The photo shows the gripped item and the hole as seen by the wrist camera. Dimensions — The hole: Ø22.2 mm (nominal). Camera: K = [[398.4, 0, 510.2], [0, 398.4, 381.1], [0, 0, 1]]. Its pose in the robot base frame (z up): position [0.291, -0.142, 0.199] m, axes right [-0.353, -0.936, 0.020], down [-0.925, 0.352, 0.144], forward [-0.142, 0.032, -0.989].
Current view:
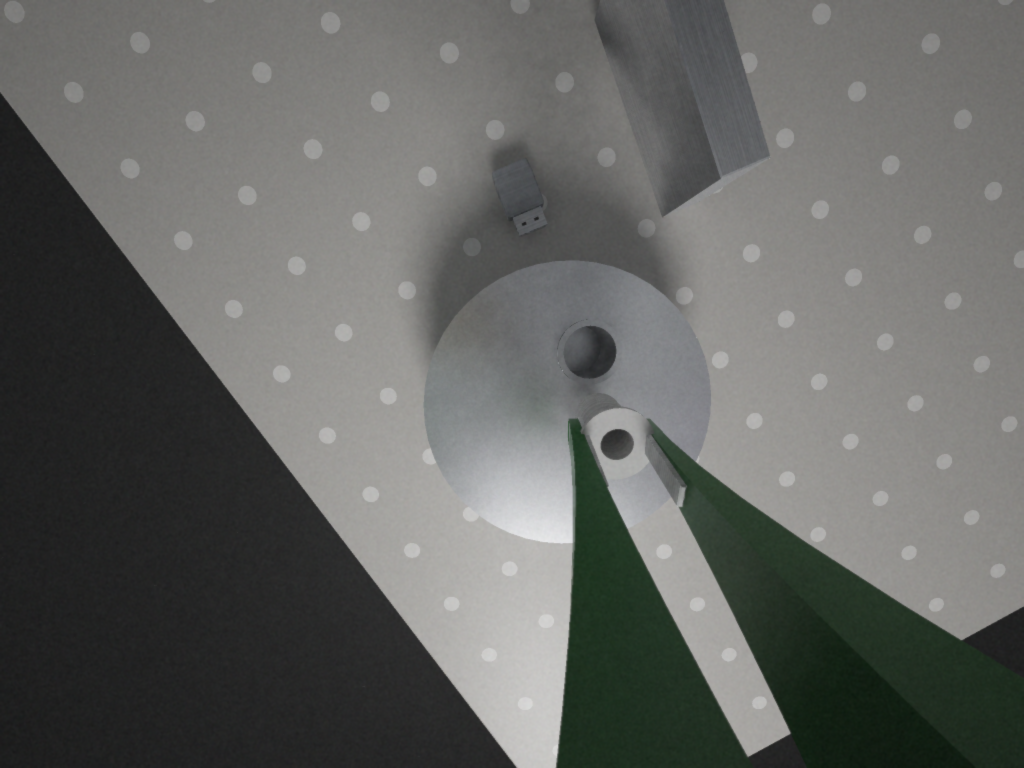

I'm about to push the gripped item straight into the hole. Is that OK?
Not yet. Tilt the gripped item's rear end 6 degrees up in the image, pivoting on its leading end. Shift the gripped item 1.4 mm left and 24.2 mm up in the image. Then guide it straight in.
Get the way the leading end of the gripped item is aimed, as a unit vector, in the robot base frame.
[0.08, -0.05, -1.00]
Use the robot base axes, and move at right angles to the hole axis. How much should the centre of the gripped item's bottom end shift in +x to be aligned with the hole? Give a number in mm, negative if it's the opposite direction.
23.2
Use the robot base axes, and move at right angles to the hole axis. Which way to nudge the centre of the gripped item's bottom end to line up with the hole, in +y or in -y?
-y
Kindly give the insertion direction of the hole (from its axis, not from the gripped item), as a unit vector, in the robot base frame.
[0.00, 0.00, -1.00]
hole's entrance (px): [590, 352]
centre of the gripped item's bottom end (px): [597, 415]
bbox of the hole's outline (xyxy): [563, 325, 616, 378]
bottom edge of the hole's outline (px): [589, 378]
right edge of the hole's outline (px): [616, 352]
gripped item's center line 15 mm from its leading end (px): [606, 428]
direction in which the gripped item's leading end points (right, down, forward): [0.00, -0.24, 0.97]
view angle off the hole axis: 13 degrees
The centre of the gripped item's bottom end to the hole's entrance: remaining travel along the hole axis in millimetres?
Can't tell exactly when looking along the axis: roughly 1 to 19 mm. A side view would settle it.
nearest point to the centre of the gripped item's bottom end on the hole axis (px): [596, 354]
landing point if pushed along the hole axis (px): [591, 409]
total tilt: 6 degrees
